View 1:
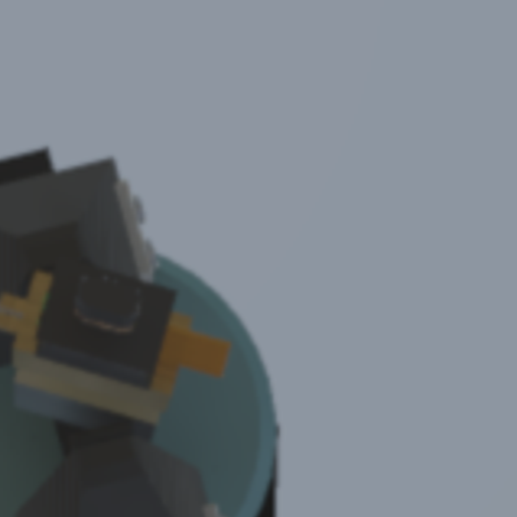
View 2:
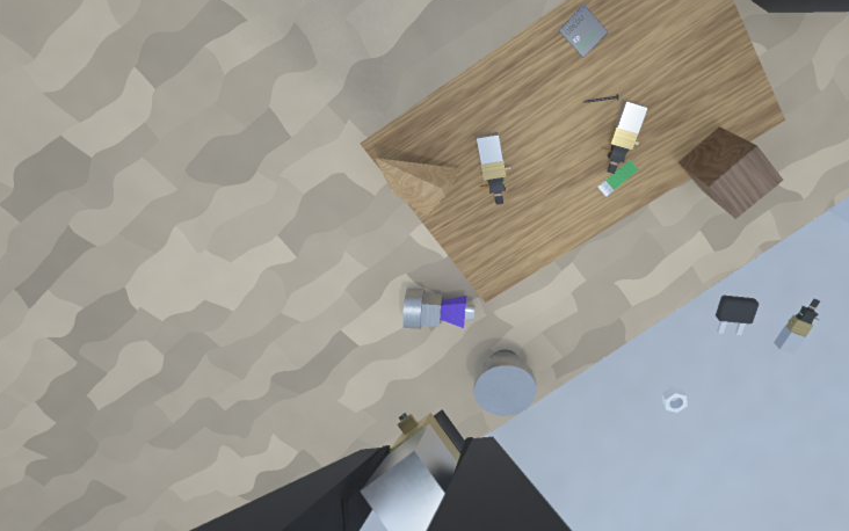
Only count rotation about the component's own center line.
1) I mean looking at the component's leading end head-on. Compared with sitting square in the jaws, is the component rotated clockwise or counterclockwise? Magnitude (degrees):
Clockwise, 31 degrees
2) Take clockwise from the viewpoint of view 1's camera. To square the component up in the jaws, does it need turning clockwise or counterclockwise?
Counterclockwise
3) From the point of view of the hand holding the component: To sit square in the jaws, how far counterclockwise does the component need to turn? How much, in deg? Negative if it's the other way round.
-31
